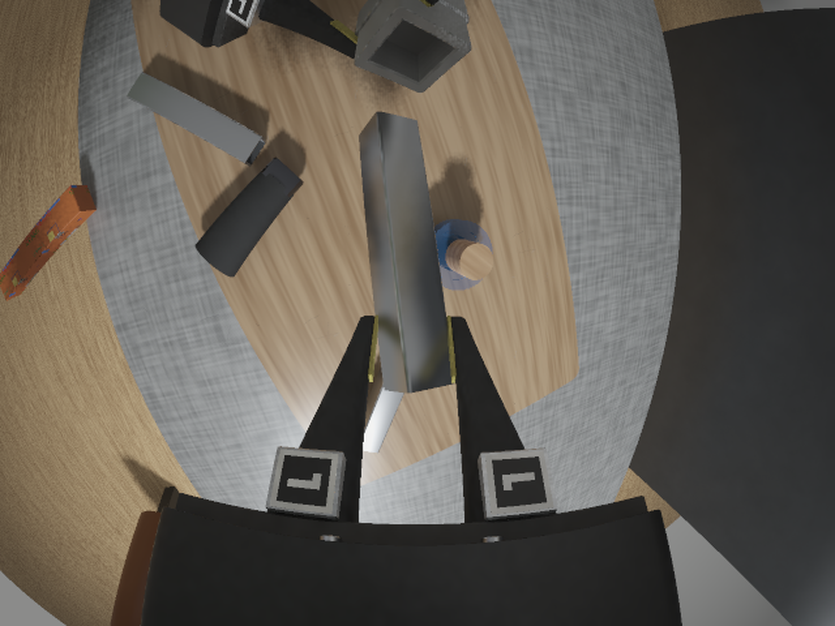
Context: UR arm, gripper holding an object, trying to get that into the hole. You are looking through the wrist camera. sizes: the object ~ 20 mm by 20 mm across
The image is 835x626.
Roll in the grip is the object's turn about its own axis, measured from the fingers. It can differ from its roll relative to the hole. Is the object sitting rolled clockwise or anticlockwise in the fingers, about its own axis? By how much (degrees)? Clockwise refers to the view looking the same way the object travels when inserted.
Clockwise, 31°
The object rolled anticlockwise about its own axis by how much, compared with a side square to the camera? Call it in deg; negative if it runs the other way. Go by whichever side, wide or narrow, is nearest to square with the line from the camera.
-31
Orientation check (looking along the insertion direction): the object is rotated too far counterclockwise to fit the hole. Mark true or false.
True
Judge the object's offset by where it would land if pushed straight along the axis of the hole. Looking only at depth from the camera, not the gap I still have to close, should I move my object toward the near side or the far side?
Toward the near side.
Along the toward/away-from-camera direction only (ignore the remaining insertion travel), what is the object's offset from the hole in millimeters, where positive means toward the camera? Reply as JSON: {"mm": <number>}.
{"mm": -40}
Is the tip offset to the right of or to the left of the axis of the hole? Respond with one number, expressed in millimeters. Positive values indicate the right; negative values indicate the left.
-9
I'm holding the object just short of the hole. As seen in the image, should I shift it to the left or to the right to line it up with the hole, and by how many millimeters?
To the right, 9 mm
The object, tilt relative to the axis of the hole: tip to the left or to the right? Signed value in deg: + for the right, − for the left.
-6
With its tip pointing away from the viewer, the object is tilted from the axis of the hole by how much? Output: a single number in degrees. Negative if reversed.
-4
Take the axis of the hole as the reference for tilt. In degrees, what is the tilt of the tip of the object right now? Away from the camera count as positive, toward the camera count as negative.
-4°
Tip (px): (387, 128)
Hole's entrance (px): (411, 54)
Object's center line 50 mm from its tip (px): (399, 231)
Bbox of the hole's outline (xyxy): [369, 20, 455, 83]
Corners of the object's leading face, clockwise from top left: (376, 110), (418, 120), (396, 144), (357, 137)
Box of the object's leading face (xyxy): [357, 110, 418, 144]
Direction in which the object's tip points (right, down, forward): [-0.12, -0.99, 0.06]
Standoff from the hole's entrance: 2 mm
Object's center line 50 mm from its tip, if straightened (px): (385, 229)
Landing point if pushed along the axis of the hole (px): (387, 124)
